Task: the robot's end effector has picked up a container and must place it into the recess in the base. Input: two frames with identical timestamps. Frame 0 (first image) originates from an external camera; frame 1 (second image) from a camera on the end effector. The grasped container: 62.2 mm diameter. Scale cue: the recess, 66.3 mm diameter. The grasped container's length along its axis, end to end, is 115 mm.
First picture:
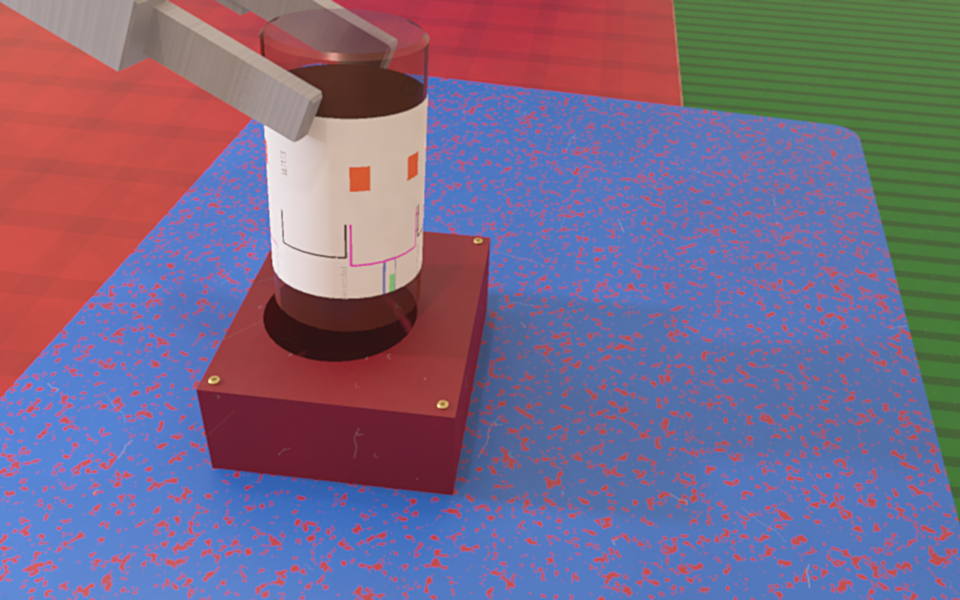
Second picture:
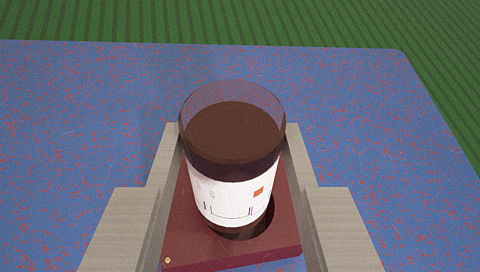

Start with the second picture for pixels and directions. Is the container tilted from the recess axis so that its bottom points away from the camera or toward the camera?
Away
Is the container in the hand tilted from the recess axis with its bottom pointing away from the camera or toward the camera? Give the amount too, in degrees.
1.6° away
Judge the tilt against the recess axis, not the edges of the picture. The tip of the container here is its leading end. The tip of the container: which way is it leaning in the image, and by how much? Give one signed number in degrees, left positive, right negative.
-5.7°
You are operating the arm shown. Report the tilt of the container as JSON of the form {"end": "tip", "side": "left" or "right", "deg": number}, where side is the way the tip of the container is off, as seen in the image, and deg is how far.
{"end": "tip", "side": "right", "deg": 5.7}
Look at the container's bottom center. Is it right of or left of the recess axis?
Left
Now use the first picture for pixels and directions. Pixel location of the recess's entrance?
x=341, y=311
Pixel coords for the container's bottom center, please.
x=348, y=294
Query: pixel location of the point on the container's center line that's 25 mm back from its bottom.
x=347, y=243
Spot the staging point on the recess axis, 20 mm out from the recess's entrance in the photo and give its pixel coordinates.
x=338, y=274
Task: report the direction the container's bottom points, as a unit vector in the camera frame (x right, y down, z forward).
[-0.07, 0.85, 0.53]
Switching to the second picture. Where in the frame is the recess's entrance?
x=237, y=203
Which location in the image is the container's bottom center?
x=232, y=198
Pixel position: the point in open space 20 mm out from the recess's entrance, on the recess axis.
x=240, y=193
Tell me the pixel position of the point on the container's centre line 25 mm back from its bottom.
x=232, y=185
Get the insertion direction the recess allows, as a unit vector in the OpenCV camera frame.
[-0.12, 0.57, 0.81]
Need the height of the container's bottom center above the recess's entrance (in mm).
5.8
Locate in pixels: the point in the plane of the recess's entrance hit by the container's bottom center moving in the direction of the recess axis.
x=231, y=201
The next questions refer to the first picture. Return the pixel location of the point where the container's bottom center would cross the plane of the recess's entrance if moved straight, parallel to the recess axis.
x=349, y=304
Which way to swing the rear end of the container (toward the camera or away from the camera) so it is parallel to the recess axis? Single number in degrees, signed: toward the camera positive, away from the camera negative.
5.3
